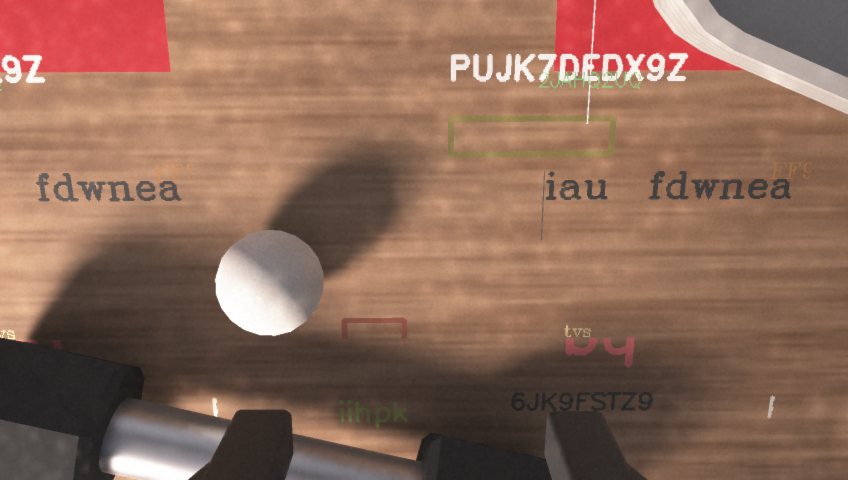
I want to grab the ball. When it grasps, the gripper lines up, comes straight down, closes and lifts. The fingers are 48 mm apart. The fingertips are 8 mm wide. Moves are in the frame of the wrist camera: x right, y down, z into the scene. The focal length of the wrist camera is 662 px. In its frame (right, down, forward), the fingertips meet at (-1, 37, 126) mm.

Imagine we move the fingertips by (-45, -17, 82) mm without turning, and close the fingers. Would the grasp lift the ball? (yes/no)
yes

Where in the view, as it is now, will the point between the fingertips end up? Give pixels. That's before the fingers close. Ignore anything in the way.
(279, 304)

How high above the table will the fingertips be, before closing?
18 mm
